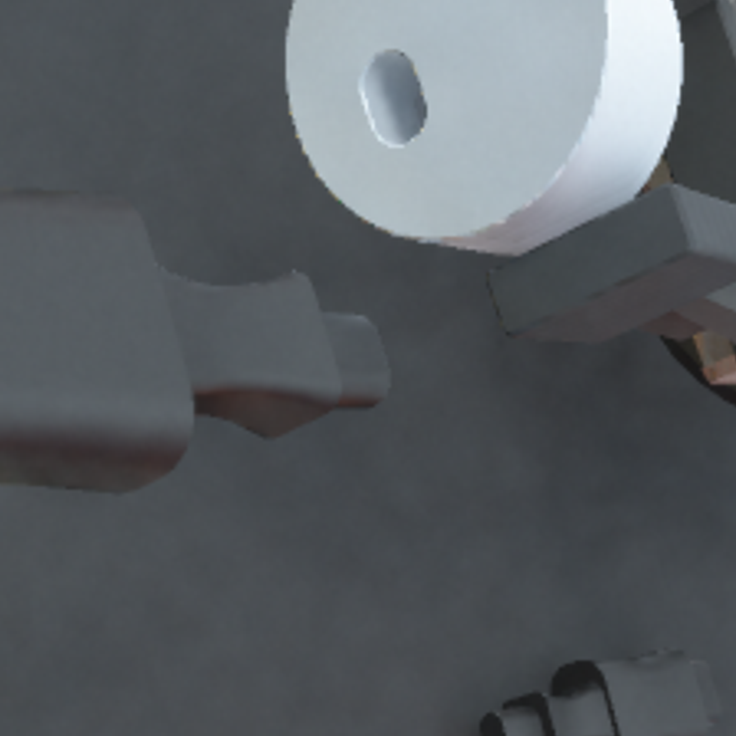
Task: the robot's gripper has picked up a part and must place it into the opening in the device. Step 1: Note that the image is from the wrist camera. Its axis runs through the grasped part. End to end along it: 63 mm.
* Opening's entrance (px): (393, 98)
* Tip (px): (362, 362)
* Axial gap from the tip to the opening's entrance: 19.7 mm
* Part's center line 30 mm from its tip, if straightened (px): (63, 353)
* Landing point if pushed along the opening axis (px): (489, 365)

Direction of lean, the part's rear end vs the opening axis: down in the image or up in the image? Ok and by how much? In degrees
Up, 1°

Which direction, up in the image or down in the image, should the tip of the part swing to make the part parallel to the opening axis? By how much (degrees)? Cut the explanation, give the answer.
Up, 1°

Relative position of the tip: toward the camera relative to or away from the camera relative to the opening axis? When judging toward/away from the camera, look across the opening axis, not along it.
Toward

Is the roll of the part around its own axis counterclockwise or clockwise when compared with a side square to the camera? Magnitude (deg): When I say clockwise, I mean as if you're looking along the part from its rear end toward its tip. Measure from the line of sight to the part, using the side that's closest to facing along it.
Counterclockwise, 24°

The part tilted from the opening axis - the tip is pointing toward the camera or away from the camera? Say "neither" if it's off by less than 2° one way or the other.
Toward

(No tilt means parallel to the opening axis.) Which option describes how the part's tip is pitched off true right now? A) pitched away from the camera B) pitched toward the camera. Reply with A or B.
B

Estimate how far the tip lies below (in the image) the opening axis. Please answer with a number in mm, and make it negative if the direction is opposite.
+21.4

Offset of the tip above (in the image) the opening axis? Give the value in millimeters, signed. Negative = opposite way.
-21.4
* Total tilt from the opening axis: 4°
